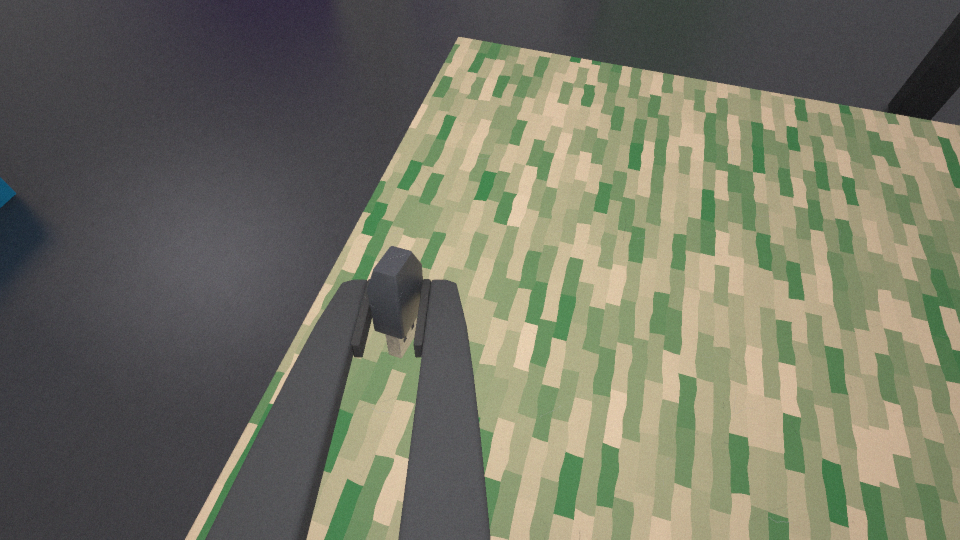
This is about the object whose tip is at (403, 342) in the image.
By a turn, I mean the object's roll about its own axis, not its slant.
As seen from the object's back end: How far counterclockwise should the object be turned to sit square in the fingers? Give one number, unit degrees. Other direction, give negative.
19.8
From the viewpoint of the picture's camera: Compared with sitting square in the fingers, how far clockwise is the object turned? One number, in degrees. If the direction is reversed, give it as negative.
19.8
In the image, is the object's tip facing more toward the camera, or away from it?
Away
